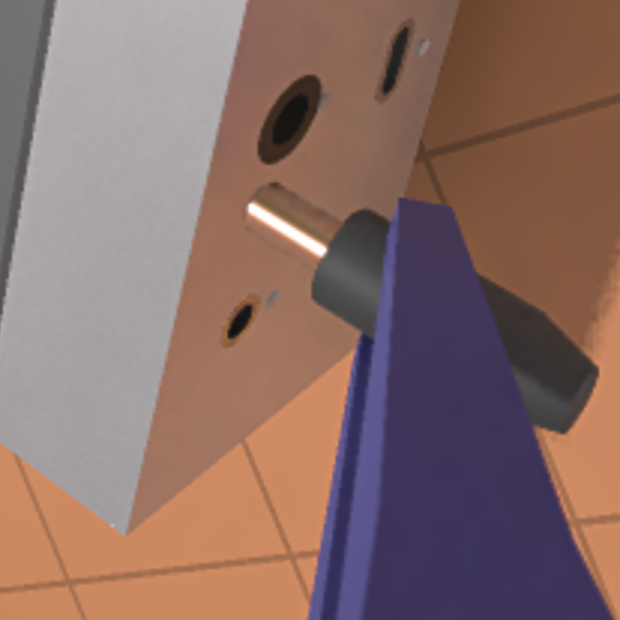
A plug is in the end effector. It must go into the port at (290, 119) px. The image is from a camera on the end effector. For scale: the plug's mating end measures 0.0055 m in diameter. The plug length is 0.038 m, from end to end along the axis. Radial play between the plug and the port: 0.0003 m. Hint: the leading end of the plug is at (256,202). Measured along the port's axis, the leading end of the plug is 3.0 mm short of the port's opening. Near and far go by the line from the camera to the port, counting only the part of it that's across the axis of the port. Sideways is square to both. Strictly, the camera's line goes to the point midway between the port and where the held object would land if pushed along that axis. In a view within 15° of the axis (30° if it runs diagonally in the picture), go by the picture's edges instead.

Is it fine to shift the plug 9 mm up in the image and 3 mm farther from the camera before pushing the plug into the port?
Yes. It's already straight, so go ahead.
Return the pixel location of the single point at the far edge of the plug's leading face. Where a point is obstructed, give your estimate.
(263,206)
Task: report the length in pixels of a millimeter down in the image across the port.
9.8
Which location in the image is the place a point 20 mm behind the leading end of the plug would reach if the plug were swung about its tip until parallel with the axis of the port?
(419,302)
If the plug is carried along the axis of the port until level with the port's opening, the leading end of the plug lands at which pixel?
(233,188)
